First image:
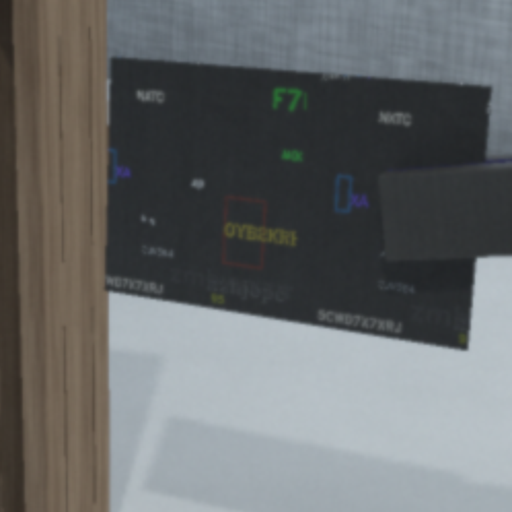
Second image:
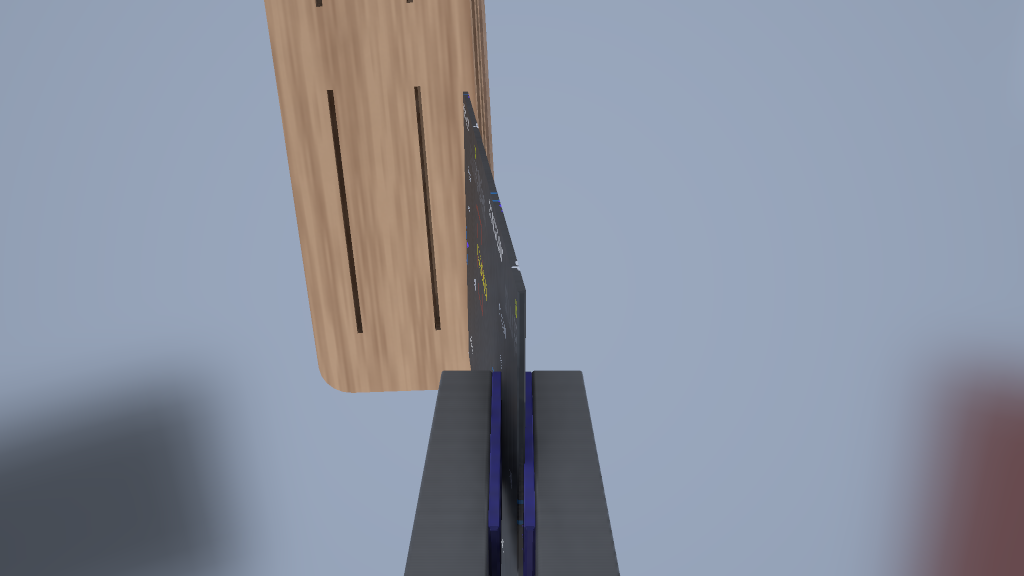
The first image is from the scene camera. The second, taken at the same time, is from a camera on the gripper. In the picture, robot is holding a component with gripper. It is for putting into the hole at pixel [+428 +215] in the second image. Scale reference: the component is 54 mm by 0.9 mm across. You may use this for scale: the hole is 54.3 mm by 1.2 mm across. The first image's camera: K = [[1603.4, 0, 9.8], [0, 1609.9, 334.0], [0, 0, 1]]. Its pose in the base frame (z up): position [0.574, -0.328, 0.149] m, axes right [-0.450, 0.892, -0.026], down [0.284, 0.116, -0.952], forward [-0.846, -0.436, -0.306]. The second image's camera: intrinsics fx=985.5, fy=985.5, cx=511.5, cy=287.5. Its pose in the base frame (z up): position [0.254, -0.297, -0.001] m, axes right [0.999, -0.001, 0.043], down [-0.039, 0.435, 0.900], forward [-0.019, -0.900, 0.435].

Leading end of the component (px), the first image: (107, 175)
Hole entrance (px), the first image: (61, 151)
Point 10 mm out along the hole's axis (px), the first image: (100, 154)
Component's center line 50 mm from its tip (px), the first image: (312, 201)
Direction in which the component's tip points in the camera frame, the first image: [-0.84, -0.16, 0.52]
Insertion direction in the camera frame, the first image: [-0.89, -0.12, 0.44]
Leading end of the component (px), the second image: (468, 230)
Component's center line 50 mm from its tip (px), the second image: (492, 355)
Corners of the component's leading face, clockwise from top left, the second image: (463, 99), (468, 98), (472, 348), (468, 348)
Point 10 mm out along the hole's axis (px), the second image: (424, 233)
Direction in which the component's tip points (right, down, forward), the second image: [-0.11, -0.42, 0.90]
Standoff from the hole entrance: 15.9 mm
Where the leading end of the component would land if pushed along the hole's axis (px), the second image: (471, 201)
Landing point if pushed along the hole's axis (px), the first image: (44, 170)
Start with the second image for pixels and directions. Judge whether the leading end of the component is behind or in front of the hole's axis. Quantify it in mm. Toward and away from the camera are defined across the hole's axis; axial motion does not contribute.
In front, 4.6 mm
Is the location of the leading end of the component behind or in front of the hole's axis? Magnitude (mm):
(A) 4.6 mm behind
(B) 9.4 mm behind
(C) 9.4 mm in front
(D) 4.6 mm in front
D
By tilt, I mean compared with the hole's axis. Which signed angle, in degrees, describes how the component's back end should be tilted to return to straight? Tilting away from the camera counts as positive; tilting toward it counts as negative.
+2°
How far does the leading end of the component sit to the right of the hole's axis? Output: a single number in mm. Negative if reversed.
8.4
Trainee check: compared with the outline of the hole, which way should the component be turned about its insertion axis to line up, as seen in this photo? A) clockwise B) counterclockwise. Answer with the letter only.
B
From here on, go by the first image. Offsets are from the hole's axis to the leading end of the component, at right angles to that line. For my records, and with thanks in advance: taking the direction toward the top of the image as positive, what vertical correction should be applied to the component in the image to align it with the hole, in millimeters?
+4.7 mm
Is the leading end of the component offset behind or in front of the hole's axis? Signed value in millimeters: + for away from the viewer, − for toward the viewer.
-8.3
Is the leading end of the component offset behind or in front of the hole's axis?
In front
